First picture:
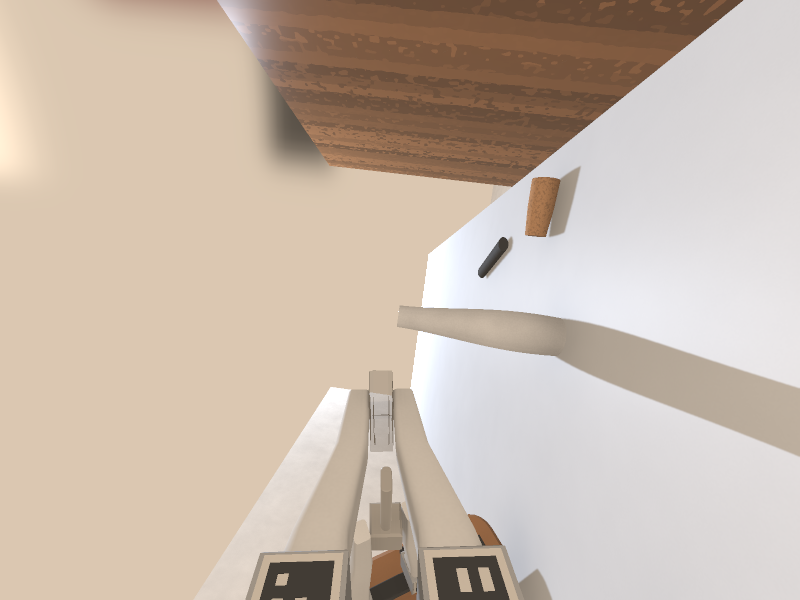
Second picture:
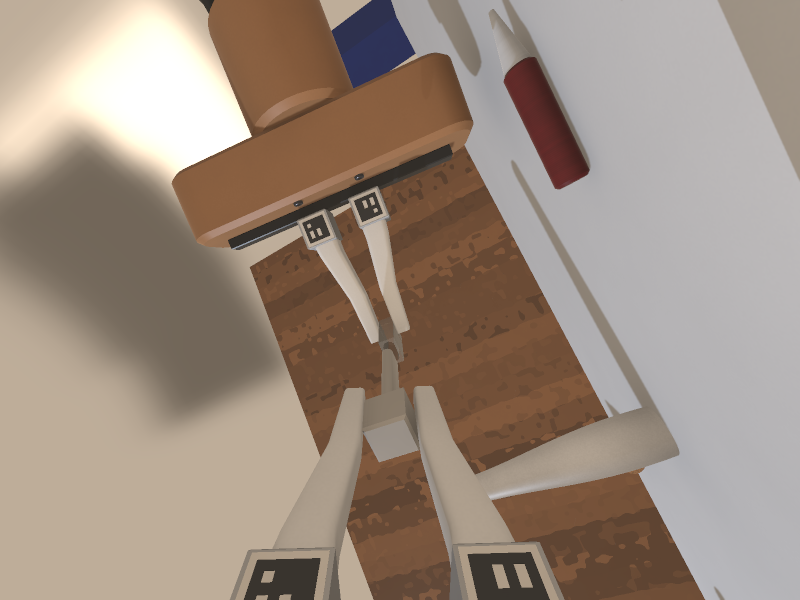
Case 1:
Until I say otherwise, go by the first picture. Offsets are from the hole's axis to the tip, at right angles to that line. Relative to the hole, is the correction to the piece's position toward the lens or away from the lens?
Away from the lens
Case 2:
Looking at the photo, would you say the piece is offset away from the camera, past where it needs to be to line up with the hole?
No
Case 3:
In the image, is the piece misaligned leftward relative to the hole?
No
